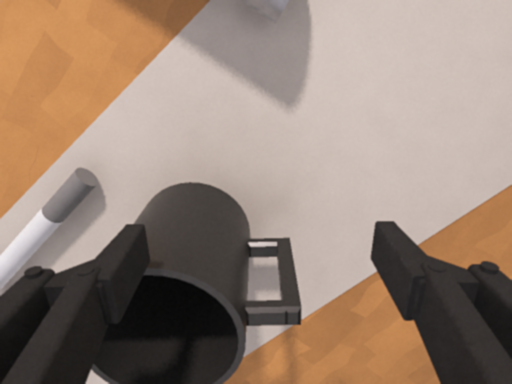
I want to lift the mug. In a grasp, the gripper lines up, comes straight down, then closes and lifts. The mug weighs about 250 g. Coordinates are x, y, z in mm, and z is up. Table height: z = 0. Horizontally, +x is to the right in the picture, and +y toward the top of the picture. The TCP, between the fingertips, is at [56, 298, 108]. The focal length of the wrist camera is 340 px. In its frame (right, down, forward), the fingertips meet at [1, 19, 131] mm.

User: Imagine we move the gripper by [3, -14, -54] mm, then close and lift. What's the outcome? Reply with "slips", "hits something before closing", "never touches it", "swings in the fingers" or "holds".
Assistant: hits something before closing

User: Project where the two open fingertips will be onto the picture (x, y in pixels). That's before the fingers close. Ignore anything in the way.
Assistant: [185, 213] and [343, 211]

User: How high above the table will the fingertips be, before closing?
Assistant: 55 mm

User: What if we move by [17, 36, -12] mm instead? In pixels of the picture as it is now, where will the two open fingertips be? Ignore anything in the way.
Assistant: [191, 144] and [420, 141]

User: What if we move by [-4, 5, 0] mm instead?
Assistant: [137, 230] and [364, 228]

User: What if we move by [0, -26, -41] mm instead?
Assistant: [177, 245] and [341, 243]

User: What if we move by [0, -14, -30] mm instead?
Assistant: [170, 235] and [348, 233]

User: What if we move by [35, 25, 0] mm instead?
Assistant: [237, 181] and [481, 178]

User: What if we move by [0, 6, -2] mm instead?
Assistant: [148, 226] and [372, 223]

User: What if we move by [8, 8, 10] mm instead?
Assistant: [161, 238] and [407, 235]

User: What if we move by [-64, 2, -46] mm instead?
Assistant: [48, 190] and [217, 188]
